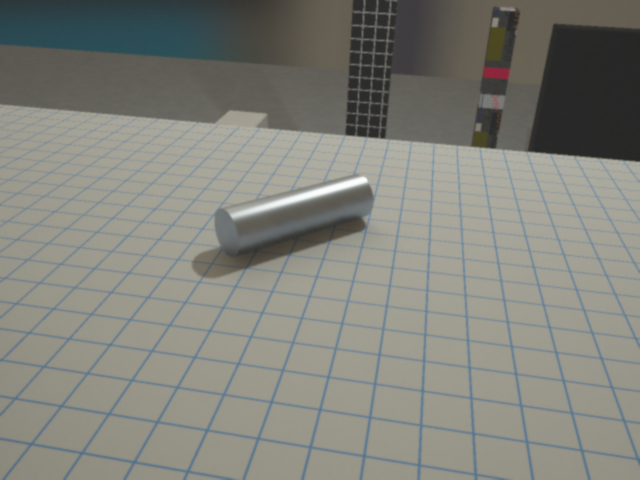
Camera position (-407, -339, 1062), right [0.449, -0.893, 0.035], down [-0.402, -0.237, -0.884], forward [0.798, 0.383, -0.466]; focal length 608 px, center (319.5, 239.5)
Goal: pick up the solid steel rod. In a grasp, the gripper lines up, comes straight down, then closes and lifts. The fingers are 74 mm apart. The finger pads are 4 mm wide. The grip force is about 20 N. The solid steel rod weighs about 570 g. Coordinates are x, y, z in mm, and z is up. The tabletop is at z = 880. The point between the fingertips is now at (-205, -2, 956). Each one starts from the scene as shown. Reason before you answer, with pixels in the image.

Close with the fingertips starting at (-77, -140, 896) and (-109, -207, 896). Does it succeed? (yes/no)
Open fingertips: (268, 191) and (336, 232)
Their height above the table: 16 mm
Way in: clear.
The fingers overlap it by 14 mm from their tips.
Width at the pads: 29 mm
Once gripped, the pads press on it about 5° from head-on.
Weight: about 570 g
Center of mass: (297, 212), 3 mm horizontally from the middle of where it's gripped
The pads can hold that.
Answer: yes

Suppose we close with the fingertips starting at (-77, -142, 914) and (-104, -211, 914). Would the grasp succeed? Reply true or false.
Open fingertips: (270, 167) and (348, 203)
Their height above the table: 34 mm
Way in: clear.
Between the pads: nothing. They close 4 mm short of it.
Answer: false

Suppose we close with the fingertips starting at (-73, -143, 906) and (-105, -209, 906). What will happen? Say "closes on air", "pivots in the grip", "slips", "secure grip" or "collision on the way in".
Open fingertips: (274, 176) and (343, 215)
Their height above the table: 26 mm
Way in: clear.
The fingers overlap it by 4 mm from their tips.
They meet a corner or a slope.
That's too steep for friction to hold.
Answer: slips

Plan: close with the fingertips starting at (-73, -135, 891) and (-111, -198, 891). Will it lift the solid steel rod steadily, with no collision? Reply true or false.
Open fingertips: (265, 194) and (321, 237)
Their height above the table: 11 mm
Way in: clear.
The fingers overlap it by 19 mm from their tips.
Width at the pads: 29 mm
Once gripped, the pads press on it head-on.
Weight: about 570 g
Center of mass: (297, 212), 1 mm horizontally from the middle of where it's gripped
The pads can hold that.
Answer: true

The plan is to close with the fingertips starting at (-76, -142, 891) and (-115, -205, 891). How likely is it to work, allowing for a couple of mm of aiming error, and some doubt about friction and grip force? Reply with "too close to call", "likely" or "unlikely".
Open fingertips: (271, 198) and (328, 242)
Their height above the table: 11 mm
Way in: clear.
The fingers overlap it by 19 mm from their tips.
Width at the pads: 30 mm
Once gripped, the pads press on it about 5° from head-on.
Weight: about 570 g
Center of mass: (297, 212), 1 mm horizontally from the middle of where it's gripped
The pads can hold that.
Answer: likely

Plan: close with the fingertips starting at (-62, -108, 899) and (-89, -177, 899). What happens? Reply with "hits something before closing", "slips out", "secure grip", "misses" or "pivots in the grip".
Open fingertips: (240, 172) and (308, 205)
Their height above the table: 19 mm
Way in: a finger hits the solid steel rod at (311, 189).
Answer: hits something before closing
